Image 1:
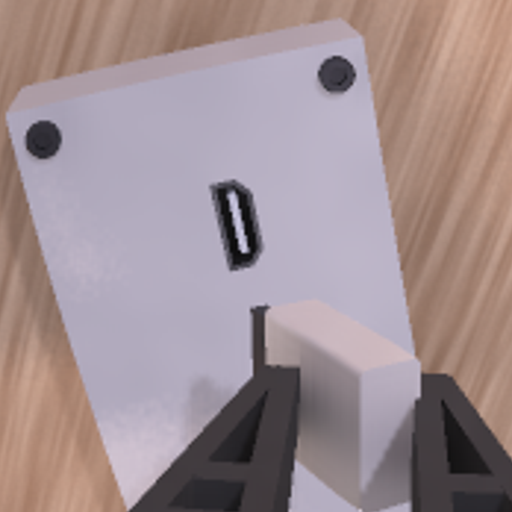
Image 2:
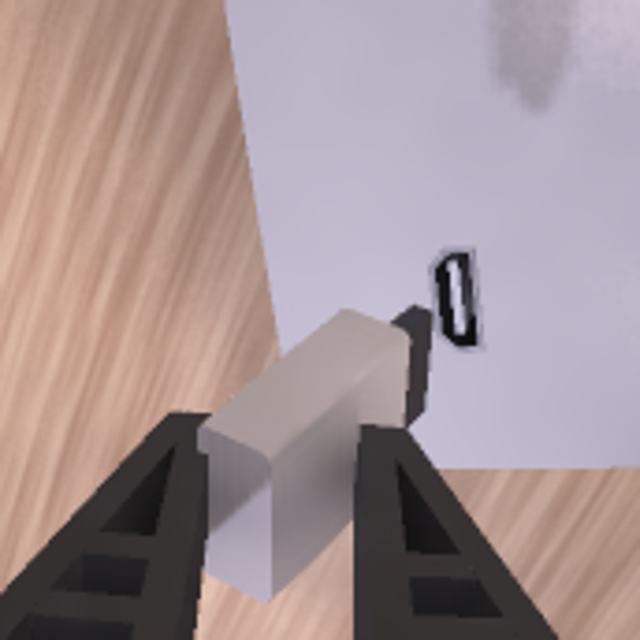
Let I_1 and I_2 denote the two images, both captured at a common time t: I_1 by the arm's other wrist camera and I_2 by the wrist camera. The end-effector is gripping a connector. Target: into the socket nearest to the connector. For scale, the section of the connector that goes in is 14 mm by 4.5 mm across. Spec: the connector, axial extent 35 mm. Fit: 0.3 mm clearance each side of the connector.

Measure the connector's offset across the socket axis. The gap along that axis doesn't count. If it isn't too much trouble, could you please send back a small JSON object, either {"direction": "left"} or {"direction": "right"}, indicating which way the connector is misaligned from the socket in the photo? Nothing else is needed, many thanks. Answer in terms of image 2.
{"direction": "left"}
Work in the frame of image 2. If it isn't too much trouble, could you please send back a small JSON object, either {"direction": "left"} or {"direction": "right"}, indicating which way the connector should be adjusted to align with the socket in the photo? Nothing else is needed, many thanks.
{"direction": "right"}
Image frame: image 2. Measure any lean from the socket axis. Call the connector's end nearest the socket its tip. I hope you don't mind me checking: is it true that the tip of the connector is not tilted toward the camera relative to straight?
No
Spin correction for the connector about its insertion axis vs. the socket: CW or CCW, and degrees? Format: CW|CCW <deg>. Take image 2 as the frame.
CCW 12
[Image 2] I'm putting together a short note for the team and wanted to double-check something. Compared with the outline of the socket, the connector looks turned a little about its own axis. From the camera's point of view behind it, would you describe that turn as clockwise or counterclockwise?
Clockwise
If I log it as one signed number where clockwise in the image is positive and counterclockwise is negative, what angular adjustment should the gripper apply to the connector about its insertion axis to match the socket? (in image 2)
-12°
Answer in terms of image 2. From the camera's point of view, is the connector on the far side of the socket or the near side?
The near side
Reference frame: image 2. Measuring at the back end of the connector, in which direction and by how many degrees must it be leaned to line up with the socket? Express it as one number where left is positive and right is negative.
-19°
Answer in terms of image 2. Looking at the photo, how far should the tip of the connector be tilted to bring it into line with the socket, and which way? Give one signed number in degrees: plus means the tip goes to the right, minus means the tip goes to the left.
-19°
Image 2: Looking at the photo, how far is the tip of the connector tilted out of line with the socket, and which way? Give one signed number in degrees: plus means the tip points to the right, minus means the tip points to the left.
19°
